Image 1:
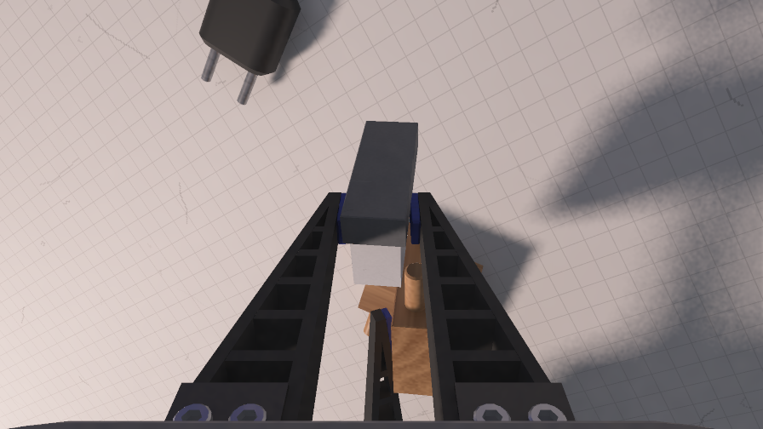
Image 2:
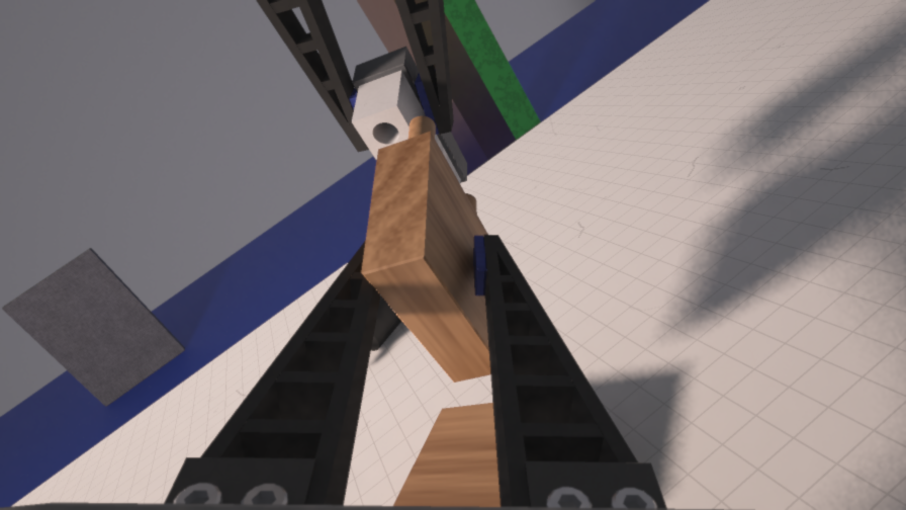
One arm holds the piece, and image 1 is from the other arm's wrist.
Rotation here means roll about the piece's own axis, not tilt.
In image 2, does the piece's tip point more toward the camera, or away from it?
Away
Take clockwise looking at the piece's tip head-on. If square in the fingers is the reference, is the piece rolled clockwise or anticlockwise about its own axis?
Clockwise
